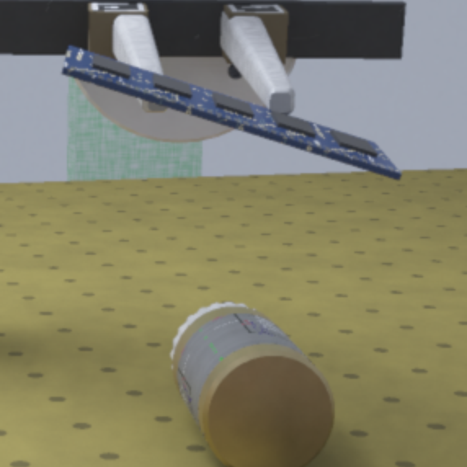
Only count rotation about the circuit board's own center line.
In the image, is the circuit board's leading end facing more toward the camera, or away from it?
toward
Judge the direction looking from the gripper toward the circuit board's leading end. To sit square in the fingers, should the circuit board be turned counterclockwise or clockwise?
clockwise
